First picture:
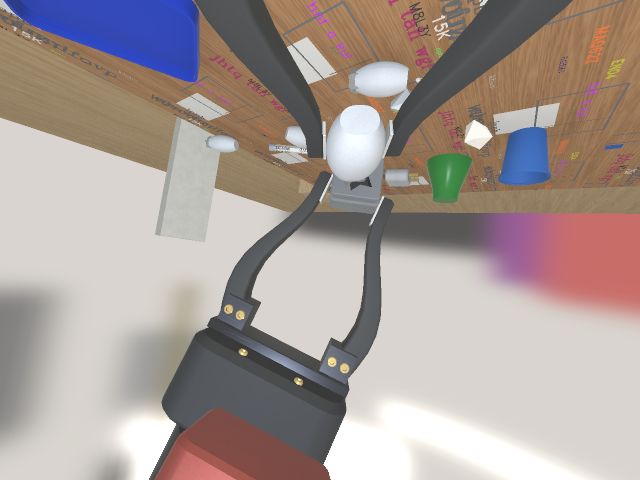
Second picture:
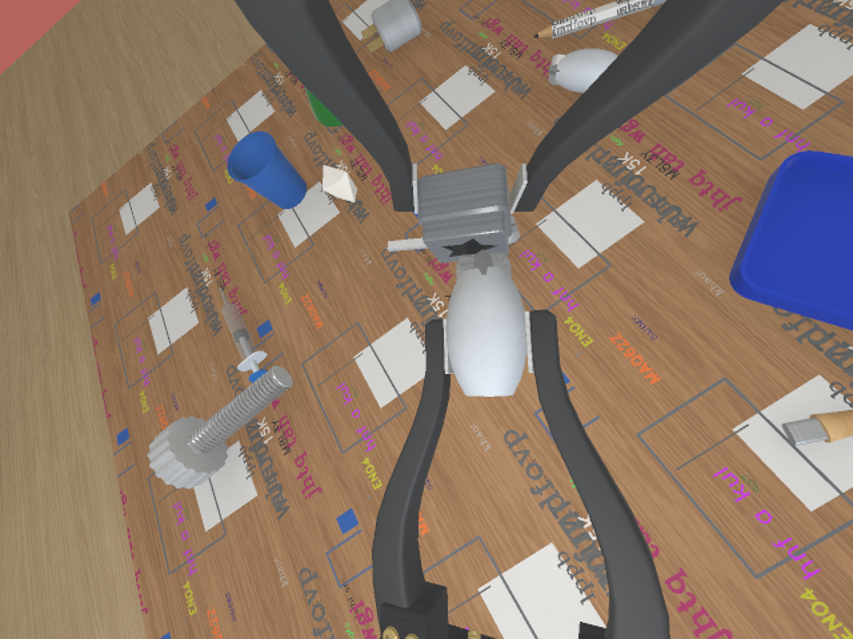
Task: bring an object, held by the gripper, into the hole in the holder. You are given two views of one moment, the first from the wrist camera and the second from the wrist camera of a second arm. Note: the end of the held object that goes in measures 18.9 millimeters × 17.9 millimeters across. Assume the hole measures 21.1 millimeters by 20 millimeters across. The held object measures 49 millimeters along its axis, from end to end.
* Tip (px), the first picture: (349, 174)
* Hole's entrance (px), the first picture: (358, 175)
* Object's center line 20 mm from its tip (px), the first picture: (353, 156)
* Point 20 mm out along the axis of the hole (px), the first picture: (362, 158)
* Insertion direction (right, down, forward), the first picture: [0.03, 0.22, 0.98]
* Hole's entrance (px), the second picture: (468, 249)
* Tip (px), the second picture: (482, 256)
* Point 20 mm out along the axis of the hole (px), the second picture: (470, 301)
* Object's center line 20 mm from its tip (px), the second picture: (485, 311)
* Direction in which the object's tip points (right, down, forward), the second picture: [-0.02, -0.99, 0.14]
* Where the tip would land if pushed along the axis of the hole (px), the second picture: (481, 245)
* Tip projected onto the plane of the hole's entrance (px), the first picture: (349, 178)

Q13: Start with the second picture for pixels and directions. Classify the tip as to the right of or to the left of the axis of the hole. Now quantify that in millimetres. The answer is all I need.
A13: 4.9 mm right

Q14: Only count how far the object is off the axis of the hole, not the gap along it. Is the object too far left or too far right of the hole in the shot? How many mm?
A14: Right, 4.9 mm

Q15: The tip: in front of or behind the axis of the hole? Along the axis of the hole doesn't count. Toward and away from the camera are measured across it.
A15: In front

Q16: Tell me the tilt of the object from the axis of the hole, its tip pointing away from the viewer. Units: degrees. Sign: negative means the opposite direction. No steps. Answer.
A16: 0

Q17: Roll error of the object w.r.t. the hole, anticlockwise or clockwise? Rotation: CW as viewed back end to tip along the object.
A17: Anticlockwise

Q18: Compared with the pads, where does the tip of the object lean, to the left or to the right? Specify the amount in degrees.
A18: 0°

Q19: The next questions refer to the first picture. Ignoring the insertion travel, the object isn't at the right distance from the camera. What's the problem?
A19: It's too close to the camera.
